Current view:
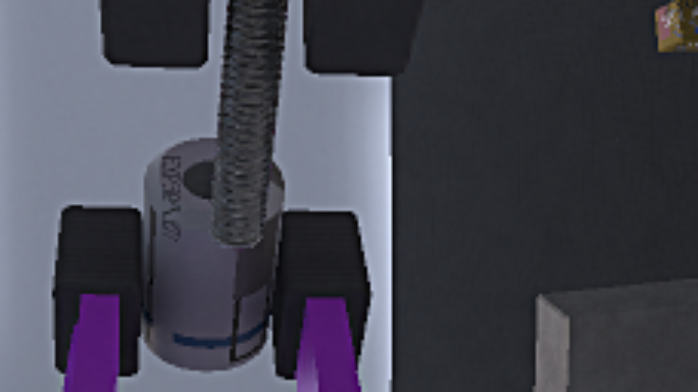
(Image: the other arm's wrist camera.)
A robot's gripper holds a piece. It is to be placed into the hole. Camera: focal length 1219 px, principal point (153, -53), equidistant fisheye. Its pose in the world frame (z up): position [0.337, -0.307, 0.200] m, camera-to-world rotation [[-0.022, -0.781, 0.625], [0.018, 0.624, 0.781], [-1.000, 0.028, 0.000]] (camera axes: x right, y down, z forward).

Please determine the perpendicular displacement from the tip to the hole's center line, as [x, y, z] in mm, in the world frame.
[10.7, 4.4, 1.7]
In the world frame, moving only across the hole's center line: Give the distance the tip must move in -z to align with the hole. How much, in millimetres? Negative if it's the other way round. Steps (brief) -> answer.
Move right ≈ -3.0 mm, along [-0.12, 0.00, -0.99]
Move away from the camera ≈ 11.3 mm, along [0.91, 0.39, -0.11]
z: -3.0 × -0.99 + 11.3 × -0.11 = 1.7 mm
Answer: -1.7
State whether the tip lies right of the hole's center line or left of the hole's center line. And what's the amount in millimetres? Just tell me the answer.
Right, 3.0 mm
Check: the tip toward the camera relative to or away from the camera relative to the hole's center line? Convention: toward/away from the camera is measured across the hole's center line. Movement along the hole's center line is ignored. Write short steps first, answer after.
Tip at (236, 233), hole at (213, 180)
Gap along the axis ≈ 2.1 mm
Pushed straight in, it lands at (234, 247)
Its miss has a component of 65.9 px toward the camera
Scale that way ≈ 5.82 px/mm
Offset = 65.9 / 5.82 = 11.3 mm
Answer: Toward
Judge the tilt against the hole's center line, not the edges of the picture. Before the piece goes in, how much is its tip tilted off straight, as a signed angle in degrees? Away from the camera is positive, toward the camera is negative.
-3°
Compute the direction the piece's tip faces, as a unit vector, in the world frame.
[-0.44, 0.90, 0.06]
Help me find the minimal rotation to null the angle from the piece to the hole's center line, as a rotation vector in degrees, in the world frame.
[-1, 0, -3]
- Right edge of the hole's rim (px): (245, 182)
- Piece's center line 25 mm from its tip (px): (255, 30)
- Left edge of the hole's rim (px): (182, 177)
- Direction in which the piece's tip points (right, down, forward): [-0.04, 0.90, 0.43]
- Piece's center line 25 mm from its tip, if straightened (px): (252, 37)
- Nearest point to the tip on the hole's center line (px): (214, 166)
